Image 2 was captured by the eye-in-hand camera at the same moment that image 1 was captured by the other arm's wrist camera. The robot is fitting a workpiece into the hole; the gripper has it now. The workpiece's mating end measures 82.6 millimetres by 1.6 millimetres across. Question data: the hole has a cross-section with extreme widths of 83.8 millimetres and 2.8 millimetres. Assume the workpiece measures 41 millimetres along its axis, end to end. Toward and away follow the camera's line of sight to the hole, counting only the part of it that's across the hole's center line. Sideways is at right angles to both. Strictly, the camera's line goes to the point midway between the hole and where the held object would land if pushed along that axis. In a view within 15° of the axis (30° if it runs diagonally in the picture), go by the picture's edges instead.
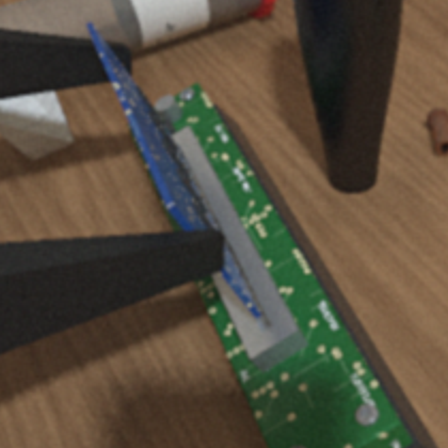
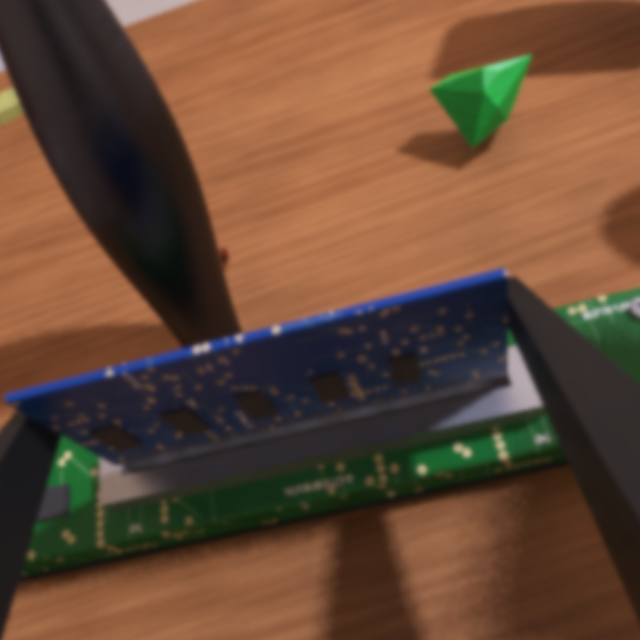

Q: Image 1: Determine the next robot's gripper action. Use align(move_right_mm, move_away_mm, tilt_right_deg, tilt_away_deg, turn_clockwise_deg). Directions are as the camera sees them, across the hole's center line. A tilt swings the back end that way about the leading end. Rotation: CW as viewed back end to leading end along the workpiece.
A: align(-0.3, 0.0, 0, 0, 0)
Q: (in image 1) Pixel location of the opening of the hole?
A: [215, 225]
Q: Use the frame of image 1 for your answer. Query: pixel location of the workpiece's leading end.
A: [208, 215]
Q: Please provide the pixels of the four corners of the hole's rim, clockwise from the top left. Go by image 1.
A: [171, 149], [179, 144], [270, 324], [260, 330]
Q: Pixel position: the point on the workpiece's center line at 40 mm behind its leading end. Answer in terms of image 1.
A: [125, 103]
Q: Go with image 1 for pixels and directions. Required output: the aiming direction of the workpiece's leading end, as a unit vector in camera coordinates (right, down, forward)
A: [0.32, 0.52, 0.79]
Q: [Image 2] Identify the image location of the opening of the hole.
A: [308, 426]
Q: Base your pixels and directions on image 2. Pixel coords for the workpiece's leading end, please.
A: [303, 418]
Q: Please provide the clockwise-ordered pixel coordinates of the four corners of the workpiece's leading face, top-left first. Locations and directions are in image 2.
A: [123, 456], [495, 369], [498, 377], [124, 464]
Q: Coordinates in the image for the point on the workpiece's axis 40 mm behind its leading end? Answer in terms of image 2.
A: [244, 340]
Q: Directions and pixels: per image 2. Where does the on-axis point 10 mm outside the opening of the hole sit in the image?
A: [297, 410]
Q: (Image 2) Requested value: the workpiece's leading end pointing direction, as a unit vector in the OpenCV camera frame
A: [0.25, 0.51, 0.82]
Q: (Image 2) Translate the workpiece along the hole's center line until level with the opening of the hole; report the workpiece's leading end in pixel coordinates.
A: [308, 424]
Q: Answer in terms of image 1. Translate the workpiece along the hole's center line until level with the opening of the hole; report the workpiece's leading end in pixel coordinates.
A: [215, 225]
